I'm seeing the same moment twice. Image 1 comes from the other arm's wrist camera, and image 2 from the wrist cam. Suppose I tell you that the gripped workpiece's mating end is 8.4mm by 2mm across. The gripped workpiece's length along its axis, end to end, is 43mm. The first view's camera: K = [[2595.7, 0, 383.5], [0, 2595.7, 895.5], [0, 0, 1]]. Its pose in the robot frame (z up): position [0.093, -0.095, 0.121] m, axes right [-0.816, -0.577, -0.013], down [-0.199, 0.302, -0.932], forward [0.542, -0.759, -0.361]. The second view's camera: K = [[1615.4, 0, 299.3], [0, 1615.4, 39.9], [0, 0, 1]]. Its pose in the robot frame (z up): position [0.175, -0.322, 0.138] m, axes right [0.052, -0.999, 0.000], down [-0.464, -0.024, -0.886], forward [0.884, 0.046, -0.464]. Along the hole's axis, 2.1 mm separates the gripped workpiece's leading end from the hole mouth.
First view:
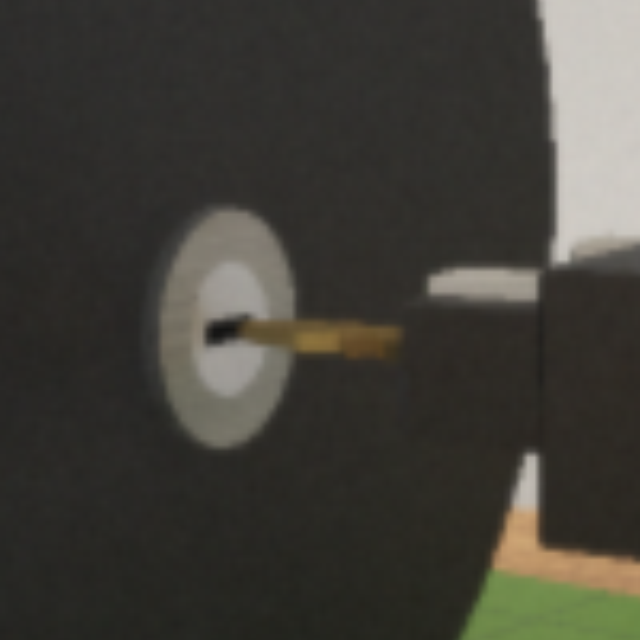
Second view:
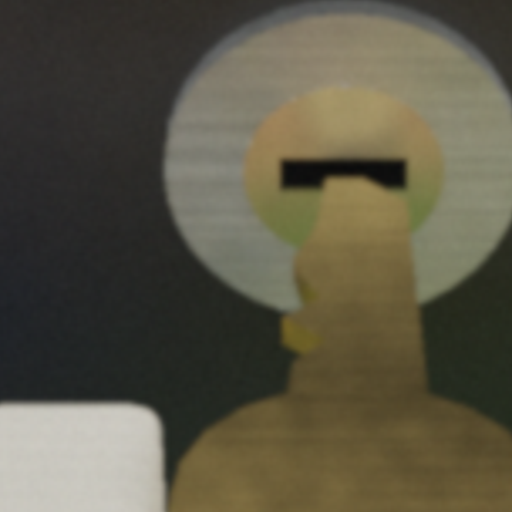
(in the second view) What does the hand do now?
It's lined up and straight, so push it straight in.
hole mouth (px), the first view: (229, 329)
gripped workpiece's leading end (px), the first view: (245, 331)
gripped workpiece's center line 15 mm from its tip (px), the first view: (361, 341)
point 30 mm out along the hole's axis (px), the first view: (466, 351)
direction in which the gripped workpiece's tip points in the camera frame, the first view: [-0.85, -0.18, 0.50]
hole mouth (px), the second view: (343, 174)
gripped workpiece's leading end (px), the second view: (344, 190)
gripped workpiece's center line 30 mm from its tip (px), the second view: (358, 496)
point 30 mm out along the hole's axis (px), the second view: (357, 468)
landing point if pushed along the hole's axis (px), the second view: (343, 174)
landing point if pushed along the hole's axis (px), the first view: (229, 329)
